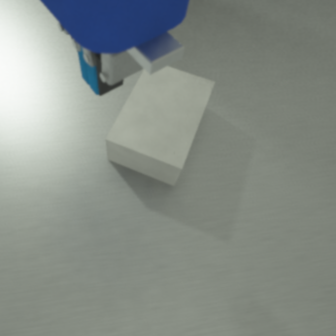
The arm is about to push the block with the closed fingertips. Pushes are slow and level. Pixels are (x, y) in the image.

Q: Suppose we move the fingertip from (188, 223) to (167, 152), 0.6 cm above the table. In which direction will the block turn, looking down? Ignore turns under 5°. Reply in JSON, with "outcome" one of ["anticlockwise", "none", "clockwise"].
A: {"outcome": "none"}
